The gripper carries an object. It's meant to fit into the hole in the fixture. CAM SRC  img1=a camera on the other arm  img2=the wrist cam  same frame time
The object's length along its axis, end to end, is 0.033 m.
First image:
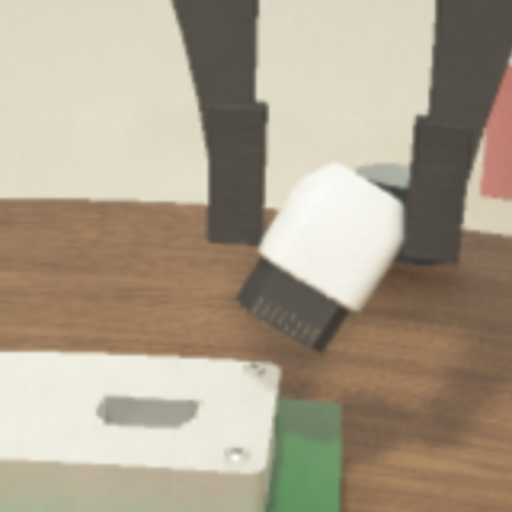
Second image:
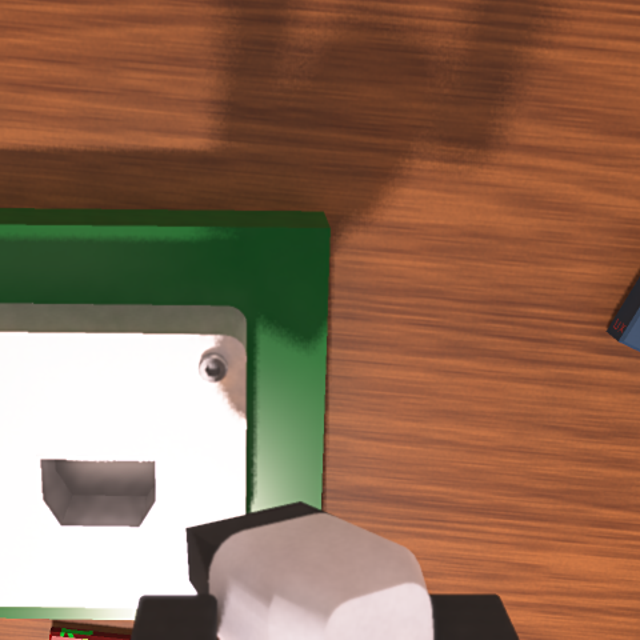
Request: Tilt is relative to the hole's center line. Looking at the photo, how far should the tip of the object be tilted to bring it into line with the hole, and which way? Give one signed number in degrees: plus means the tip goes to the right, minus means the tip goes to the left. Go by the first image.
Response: 30°
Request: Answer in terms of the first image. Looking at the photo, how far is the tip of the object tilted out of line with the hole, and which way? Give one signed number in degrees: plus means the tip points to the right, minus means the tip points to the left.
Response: -30°
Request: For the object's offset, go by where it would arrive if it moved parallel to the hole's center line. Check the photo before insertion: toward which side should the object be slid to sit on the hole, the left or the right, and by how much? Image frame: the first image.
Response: The left, 26 mm
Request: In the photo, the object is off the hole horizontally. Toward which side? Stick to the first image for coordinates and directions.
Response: The right side
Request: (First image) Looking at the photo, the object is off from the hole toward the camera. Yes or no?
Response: Yes
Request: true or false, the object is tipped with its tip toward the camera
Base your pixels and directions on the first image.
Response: true
